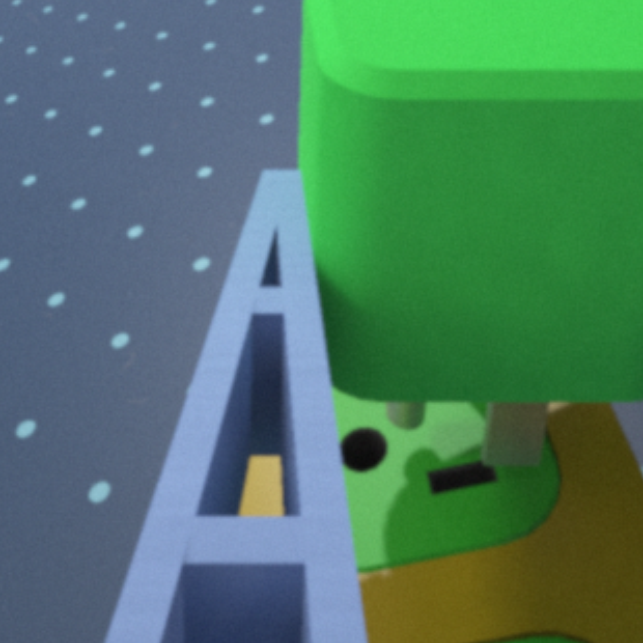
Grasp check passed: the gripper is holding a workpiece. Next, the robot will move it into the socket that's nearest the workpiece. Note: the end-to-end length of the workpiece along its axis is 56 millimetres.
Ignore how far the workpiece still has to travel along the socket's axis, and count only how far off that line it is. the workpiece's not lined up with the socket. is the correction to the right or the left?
to the left

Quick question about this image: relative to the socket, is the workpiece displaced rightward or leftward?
It's displaced rightward.

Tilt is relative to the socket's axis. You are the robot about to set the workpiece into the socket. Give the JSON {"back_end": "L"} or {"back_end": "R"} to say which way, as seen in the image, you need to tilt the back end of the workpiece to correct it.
{"back_end": "L"}
